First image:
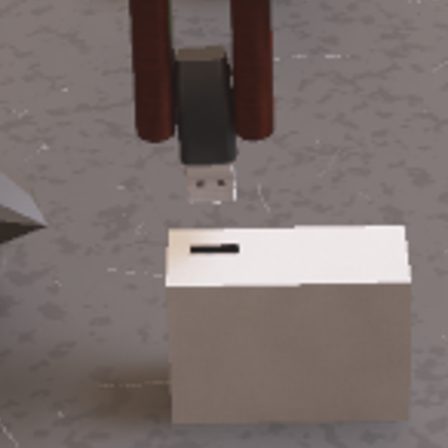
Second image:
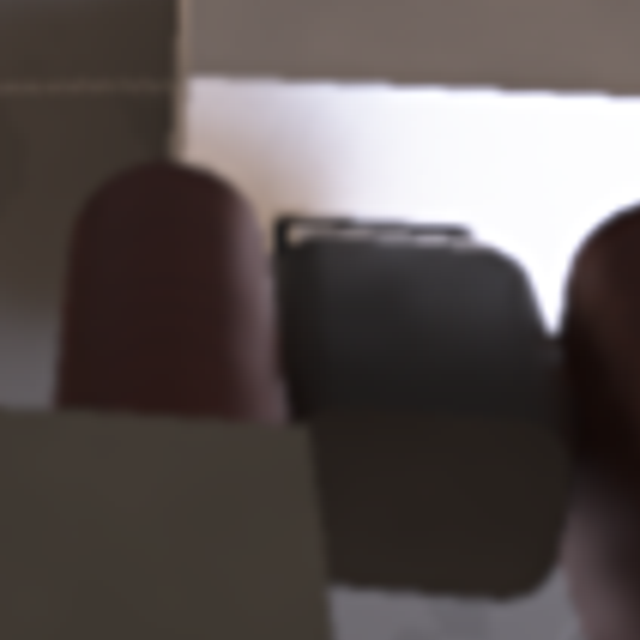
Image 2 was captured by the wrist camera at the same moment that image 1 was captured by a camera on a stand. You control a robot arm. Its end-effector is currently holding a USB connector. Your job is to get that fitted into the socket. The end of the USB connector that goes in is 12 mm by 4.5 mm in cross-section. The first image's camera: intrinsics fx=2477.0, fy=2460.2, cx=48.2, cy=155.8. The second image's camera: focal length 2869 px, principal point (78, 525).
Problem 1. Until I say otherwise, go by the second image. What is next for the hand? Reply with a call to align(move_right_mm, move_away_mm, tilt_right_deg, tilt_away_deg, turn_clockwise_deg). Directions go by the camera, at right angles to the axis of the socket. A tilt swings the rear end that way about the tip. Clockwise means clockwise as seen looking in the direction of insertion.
align(-1.0, 2.9, 2, 1, -1)
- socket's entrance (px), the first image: (214, 249)
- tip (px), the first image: (212, 198)
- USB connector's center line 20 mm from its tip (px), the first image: (206, 129)
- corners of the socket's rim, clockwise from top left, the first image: (189, 245), (238, 244), (238, 253), (189, 254)
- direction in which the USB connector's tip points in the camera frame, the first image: [0.10, 0.89, 0.44]
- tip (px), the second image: (390, 269)
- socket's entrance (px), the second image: (370, 259)
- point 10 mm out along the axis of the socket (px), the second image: (382, 303)
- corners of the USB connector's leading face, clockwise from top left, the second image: (290, 223), (498, 239), (489, 315), (283, 298)
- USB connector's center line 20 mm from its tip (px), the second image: (404, 368)
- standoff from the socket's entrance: 13 mm
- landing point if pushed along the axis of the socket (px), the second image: (373, 211)
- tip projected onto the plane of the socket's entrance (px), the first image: (214, 243)

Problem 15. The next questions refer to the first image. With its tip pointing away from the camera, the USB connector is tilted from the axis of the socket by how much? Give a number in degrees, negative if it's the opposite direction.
-0.7
